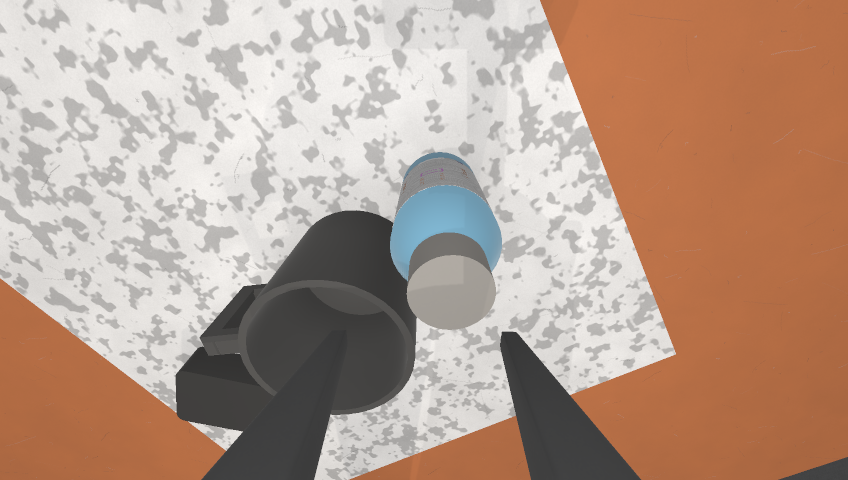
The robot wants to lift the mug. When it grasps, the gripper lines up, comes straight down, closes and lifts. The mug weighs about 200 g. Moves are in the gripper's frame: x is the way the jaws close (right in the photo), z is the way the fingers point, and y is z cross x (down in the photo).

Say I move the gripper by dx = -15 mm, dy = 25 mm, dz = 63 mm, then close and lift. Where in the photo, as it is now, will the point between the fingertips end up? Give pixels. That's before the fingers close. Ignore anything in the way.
[399, 297]

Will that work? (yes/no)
yes

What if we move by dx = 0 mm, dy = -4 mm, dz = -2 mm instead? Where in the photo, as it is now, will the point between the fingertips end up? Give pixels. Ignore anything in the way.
[423, 334]

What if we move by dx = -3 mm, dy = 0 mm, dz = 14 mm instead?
[417, 315]

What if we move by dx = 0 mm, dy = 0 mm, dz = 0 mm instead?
[424, 338]
